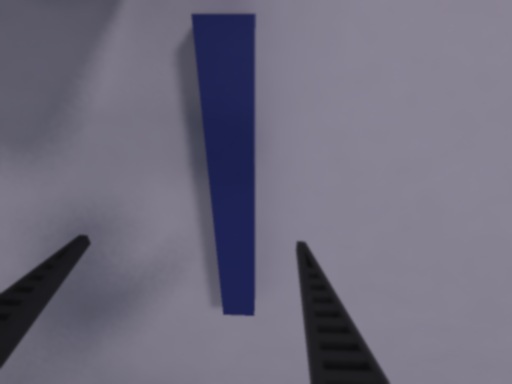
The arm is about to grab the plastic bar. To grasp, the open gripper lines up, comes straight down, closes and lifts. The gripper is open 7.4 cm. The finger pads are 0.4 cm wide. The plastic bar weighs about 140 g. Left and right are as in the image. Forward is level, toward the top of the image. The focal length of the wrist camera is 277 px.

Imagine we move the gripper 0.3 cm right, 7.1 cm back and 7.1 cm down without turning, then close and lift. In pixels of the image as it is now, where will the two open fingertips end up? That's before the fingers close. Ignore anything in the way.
(180, 244) and (284, 247)

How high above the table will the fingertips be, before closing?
3.0 cm

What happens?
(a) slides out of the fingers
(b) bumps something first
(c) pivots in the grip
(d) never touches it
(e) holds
d

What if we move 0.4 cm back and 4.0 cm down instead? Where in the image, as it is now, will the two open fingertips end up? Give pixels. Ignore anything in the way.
(136, 187) and (288, 191)

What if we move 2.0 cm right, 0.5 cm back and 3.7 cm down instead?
(174, 195) and (330, 199)

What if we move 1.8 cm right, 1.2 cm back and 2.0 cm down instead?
(162, 229) and (330, 234)

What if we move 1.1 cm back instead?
(98, 260) and (293, 266)
